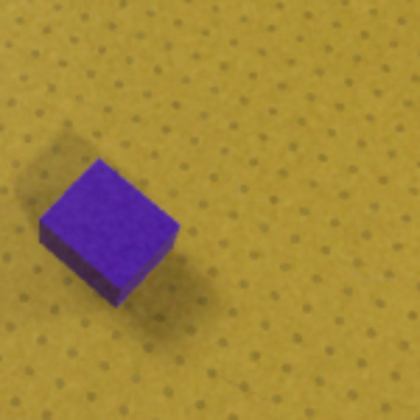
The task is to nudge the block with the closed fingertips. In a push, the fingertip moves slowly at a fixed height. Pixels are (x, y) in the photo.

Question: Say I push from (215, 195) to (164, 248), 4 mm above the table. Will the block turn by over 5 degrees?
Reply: Yes.
